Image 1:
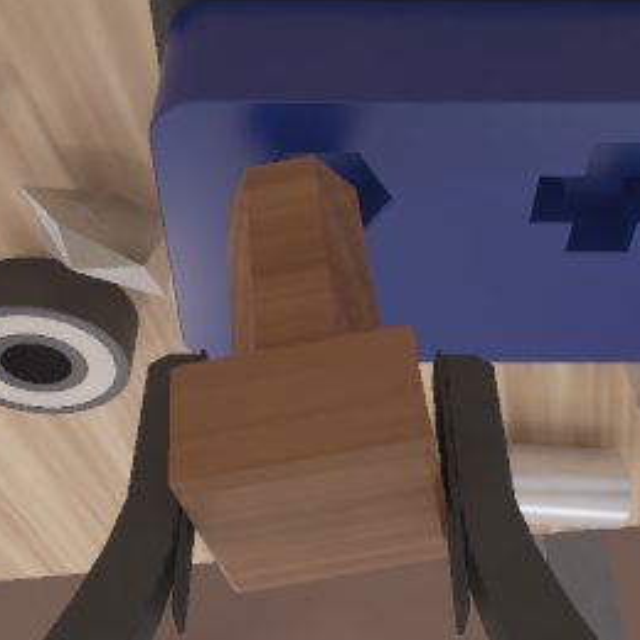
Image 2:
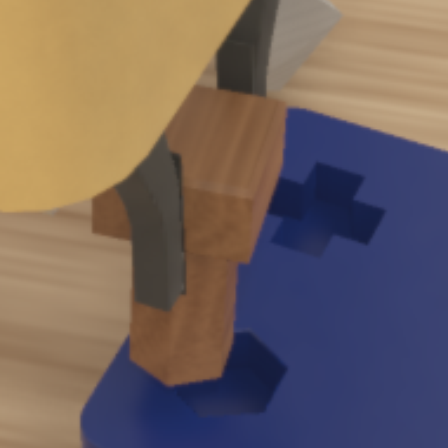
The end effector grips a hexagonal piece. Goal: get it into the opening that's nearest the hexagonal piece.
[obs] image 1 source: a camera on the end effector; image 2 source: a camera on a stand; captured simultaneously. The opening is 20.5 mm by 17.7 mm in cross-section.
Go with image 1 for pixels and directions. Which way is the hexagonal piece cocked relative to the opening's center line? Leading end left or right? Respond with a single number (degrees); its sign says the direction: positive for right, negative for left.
-6

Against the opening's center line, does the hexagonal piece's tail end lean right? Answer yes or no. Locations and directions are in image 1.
yes

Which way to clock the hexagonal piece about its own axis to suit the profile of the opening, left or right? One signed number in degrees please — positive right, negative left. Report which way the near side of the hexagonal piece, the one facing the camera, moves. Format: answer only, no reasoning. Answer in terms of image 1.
10

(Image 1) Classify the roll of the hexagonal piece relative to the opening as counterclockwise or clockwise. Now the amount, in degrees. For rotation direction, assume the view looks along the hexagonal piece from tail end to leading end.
counterclockwise, 10°

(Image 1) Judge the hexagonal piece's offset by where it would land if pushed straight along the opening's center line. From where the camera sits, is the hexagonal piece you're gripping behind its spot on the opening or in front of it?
In front

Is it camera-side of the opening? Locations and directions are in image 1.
Yes.

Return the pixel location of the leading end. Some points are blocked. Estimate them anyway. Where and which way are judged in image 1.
(290, 198)

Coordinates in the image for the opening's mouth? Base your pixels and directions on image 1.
(319, 200)

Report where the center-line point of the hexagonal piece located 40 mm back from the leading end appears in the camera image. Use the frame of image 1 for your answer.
(319, 473)

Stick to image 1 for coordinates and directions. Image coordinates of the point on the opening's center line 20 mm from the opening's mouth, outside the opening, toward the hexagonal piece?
(319, 312)

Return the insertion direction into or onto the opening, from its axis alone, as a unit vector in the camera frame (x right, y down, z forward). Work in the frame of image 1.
[0.00, -0.70, 0.72]

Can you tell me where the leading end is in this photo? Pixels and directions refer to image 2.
(180, 352)

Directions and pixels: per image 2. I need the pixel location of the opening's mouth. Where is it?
(225, 372)

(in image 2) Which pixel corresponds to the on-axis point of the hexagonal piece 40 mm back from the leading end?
(190, 161)

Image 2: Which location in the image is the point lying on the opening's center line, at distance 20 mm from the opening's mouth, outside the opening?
(226, 288)

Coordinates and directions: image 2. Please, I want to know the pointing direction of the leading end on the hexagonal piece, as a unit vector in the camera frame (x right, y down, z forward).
[-0.01, 0.84, 0.55]

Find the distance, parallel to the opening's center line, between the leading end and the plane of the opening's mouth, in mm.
6 mm

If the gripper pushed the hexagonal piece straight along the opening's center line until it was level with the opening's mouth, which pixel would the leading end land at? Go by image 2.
(181, 376)

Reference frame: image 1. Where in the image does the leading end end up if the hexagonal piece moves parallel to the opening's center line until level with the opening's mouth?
(291, 168)

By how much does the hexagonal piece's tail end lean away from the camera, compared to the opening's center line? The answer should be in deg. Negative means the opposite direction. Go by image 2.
5

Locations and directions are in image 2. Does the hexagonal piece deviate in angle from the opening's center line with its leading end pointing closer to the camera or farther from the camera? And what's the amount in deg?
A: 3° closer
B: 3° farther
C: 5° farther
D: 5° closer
D
